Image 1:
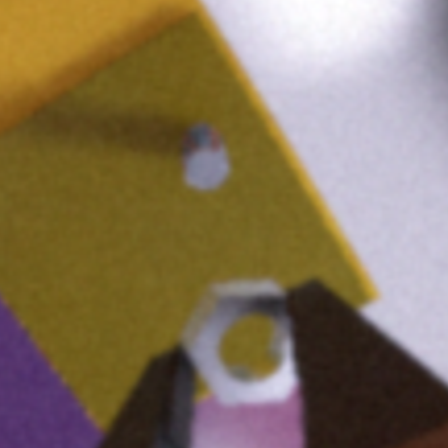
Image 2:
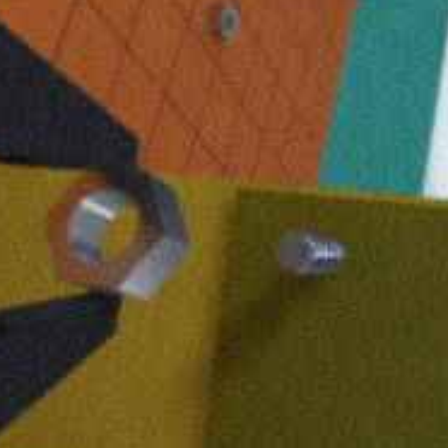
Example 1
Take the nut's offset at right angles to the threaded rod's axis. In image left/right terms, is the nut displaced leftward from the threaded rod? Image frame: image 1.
No
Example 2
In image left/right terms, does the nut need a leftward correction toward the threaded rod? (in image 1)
Yes
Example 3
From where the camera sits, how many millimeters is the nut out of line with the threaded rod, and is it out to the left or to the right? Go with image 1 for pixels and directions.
1.5 mm, to the right
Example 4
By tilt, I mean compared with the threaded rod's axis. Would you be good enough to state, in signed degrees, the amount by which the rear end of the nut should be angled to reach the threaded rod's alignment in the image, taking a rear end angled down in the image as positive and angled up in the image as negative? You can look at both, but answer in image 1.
+7°
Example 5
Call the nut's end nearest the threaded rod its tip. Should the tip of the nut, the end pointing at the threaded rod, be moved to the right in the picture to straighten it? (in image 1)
Yes
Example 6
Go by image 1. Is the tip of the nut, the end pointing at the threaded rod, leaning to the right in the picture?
No
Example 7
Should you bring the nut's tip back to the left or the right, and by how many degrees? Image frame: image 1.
The right, 8°
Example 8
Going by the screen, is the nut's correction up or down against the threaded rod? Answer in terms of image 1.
The correction is up on the screen.
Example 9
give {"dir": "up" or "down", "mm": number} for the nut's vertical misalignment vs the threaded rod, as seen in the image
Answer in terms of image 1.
{"dir": "down", "mm": 4.1}
